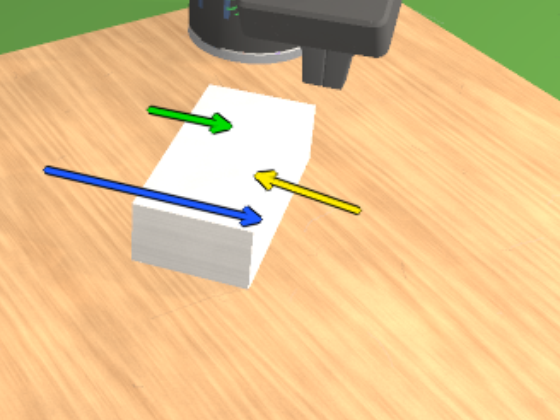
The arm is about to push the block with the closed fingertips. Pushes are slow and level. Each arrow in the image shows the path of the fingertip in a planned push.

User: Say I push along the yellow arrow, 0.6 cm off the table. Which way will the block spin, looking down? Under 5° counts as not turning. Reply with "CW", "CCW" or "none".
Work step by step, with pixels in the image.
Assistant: The push goes from (357, 210) to (258, 175).
In the image, it goes mostly left.
The center of mass is at (227, 179). Projected to the push's height, it's at (226, 195).
The push's line passes above the center of mass.
Pushing left, above the center of mass, turns it counterclockwise.
Answer: CCW
